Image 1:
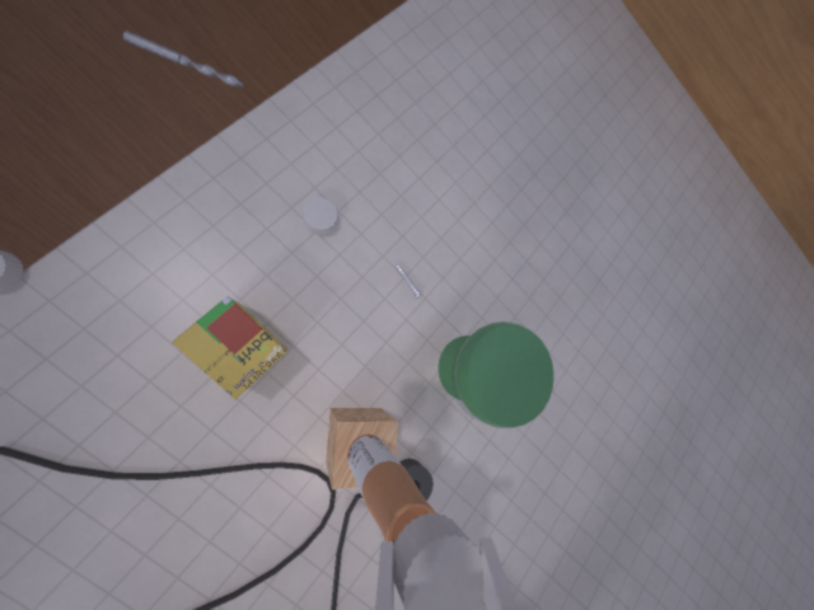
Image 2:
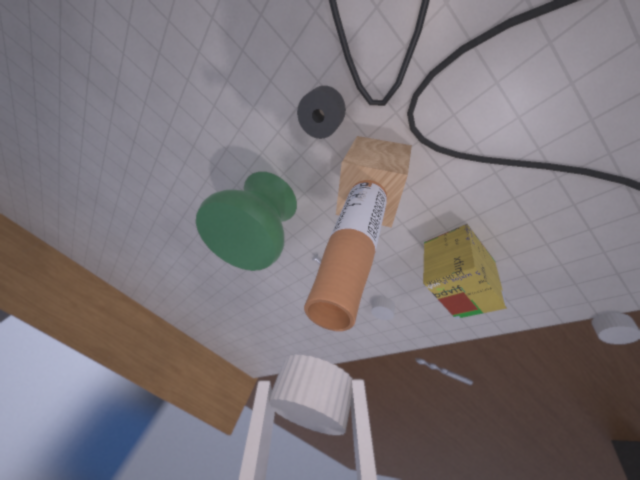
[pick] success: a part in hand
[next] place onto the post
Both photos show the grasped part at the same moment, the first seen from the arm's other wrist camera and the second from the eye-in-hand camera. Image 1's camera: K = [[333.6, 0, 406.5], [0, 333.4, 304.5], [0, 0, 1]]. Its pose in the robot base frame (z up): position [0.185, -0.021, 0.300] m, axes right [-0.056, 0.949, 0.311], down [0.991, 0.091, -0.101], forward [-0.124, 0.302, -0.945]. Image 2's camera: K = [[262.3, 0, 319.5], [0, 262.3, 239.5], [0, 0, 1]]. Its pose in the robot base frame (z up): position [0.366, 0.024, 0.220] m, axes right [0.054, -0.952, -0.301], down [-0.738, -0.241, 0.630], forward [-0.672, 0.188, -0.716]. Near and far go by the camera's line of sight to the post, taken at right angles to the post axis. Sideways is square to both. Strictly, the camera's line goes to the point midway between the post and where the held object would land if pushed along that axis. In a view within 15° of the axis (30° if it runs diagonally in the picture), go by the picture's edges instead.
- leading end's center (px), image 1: x=428, y=555
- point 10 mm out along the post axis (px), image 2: x=322, y=336
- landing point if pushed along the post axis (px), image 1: x=408, y=522
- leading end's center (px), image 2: x=318, y=373
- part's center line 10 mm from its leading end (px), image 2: x=310, y=401
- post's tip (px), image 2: x=328, y=316
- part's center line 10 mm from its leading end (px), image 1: x=439, y=573
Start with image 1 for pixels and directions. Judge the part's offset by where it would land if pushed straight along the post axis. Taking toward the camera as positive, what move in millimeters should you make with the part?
-5.0 mm
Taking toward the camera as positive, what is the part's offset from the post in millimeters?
5.0 mm
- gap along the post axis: 23.2 mm
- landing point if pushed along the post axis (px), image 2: x=333, y=323
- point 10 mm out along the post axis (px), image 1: x=422, y=545
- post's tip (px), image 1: x=414, y=532
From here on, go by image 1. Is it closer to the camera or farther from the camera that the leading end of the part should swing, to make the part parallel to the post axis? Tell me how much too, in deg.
1° closer
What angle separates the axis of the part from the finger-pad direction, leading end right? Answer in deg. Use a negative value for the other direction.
-17
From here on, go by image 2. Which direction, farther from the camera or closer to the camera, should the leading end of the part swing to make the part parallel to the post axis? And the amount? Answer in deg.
1° farther
